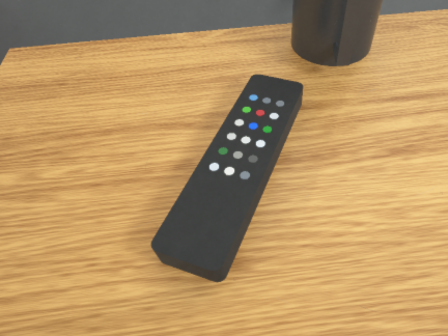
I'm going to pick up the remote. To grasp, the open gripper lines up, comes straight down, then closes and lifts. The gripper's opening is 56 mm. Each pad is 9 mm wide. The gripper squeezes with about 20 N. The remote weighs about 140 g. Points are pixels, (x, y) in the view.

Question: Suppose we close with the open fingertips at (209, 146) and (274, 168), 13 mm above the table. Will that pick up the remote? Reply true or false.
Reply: true
